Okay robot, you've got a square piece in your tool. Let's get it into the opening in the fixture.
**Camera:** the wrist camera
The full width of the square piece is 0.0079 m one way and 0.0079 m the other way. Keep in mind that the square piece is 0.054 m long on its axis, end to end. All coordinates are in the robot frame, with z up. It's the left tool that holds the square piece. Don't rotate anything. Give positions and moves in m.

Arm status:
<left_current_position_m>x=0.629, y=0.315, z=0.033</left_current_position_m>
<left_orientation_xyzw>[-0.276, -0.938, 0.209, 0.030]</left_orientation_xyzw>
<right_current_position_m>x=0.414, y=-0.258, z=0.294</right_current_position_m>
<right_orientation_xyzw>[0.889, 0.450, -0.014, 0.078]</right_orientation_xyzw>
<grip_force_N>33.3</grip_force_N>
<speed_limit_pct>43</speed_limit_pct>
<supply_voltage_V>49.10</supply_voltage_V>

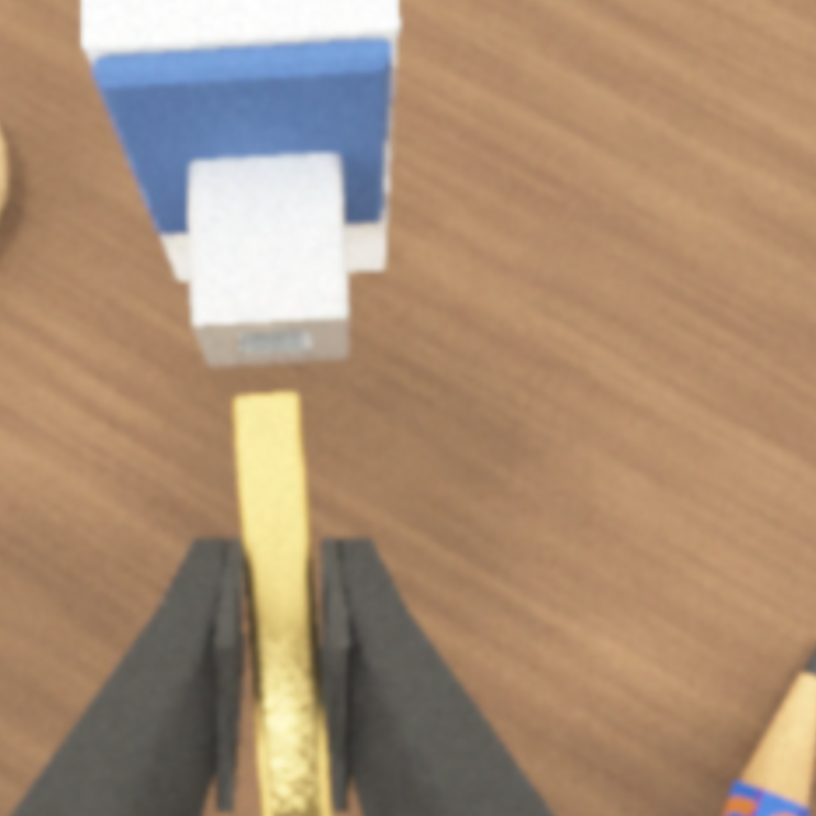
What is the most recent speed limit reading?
43%
